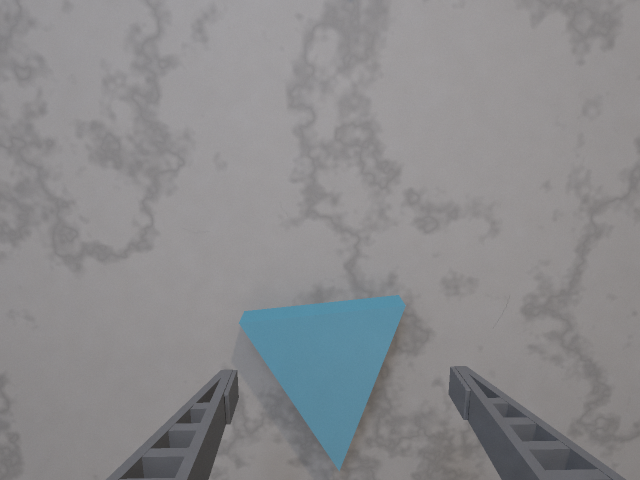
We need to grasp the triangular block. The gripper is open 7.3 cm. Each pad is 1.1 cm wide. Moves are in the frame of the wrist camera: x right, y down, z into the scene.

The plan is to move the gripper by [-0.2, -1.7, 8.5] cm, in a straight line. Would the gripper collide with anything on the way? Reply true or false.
true
